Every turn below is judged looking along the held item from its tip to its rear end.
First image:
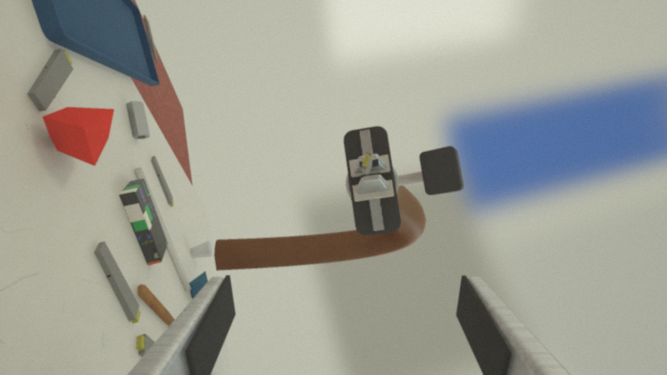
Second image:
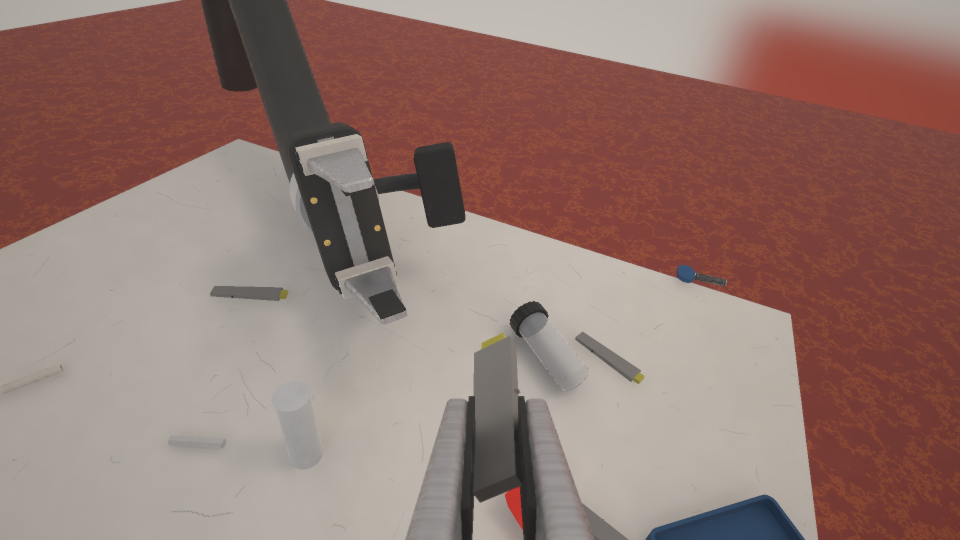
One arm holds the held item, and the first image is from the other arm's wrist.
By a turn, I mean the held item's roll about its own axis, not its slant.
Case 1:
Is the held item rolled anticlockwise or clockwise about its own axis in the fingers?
Clockwise

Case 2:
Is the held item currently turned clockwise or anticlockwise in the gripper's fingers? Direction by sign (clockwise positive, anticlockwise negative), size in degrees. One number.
29
